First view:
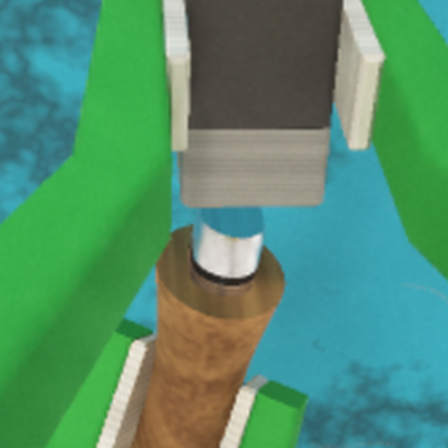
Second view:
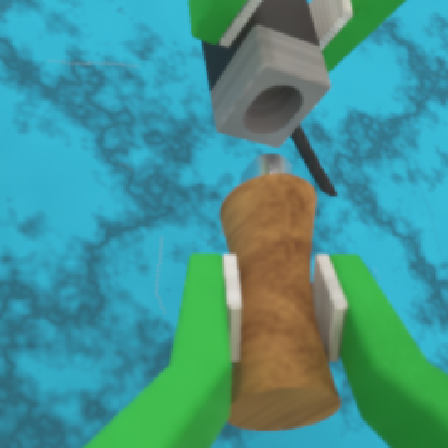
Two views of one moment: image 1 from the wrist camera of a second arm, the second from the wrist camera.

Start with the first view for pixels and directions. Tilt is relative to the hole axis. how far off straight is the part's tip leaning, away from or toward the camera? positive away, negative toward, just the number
+2°
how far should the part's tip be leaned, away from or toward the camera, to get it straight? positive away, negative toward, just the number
-2°
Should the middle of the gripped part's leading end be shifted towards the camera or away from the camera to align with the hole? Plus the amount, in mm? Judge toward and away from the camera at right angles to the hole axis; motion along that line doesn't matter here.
5 mm towards
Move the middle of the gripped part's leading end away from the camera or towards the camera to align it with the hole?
towards
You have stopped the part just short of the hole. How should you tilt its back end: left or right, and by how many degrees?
Right, 8°
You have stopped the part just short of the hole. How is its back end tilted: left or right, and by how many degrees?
Left, 8°
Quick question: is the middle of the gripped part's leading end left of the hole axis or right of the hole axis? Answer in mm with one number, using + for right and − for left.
-1
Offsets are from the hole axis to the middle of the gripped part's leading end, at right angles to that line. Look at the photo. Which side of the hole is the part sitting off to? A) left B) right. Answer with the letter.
A
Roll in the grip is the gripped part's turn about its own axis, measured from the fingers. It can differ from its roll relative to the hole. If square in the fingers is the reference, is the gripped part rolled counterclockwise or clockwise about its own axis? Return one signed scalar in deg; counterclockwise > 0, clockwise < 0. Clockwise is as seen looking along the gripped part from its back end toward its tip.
-26
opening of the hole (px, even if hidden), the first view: (243,163)
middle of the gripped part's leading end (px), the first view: (232,212)
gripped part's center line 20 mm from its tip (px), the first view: (201,355)
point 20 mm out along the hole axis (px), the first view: (234,321)
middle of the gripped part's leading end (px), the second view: (264,173)
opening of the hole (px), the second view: (272,110)
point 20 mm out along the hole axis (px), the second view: (294,212)
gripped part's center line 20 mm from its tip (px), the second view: (272,275)
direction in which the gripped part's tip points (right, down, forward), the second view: [-0.02, -0.88, 0.48]
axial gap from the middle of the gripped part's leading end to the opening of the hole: 9 mm
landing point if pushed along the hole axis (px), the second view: (255,129)
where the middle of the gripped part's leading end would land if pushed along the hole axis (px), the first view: (236,138)
